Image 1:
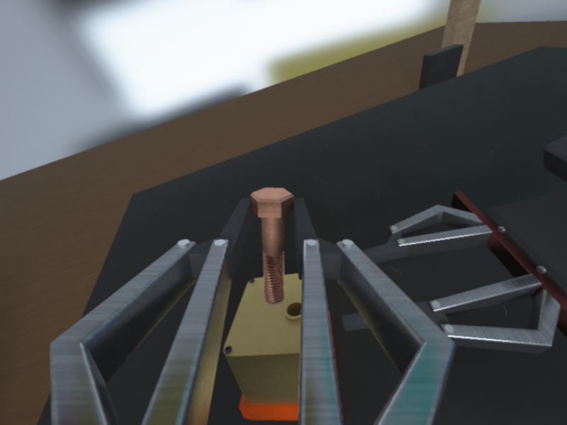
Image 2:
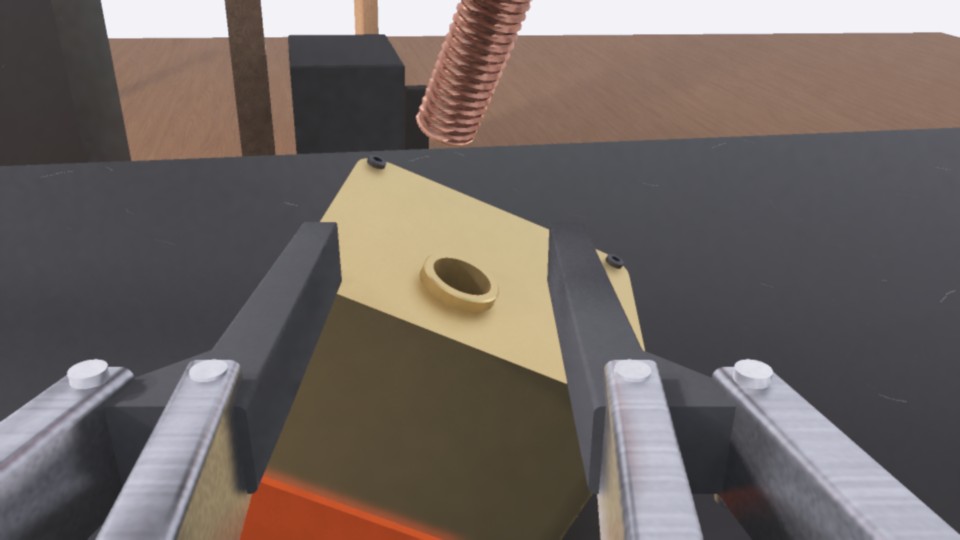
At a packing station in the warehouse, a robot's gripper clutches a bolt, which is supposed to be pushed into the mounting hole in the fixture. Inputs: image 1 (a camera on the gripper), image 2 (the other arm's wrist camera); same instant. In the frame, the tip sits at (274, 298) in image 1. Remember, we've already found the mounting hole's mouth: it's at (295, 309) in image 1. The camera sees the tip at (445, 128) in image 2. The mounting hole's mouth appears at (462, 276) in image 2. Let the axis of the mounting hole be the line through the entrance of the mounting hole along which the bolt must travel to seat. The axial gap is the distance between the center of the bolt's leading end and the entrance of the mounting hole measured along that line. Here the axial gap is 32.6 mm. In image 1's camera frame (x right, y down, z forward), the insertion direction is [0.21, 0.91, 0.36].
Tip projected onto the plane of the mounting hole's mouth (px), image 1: (283, 327)
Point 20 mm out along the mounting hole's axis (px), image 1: (290, 292)

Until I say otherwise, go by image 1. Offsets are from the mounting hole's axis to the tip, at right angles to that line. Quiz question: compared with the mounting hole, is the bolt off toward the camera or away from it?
Toward it

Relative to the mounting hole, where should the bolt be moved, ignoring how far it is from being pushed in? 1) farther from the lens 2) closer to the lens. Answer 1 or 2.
1

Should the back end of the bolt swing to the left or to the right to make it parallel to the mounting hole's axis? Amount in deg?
12° left
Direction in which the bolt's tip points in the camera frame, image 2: [-0.35, 0.69, 0.64]
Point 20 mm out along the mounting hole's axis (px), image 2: (491, 213)
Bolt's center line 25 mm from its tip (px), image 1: (273, 273)
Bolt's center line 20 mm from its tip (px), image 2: (471, 61)

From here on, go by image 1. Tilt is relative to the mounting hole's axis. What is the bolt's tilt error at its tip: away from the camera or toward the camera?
The tip is off by 4° away from the camera.
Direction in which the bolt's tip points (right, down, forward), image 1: [0.00, 0.91, 0.40]
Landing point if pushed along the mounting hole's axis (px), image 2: (401, 233)

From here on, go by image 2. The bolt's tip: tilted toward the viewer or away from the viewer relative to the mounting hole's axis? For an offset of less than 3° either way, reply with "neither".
Away

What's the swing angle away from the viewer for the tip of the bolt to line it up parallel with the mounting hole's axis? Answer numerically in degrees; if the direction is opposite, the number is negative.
-12

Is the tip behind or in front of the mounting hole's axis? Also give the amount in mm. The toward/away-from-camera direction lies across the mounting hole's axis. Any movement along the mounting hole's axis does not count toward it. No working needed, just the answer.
8.5 mm behind

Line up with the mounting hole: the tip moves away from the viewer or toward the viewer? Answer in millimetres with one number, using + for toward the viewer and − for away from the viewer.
8.5
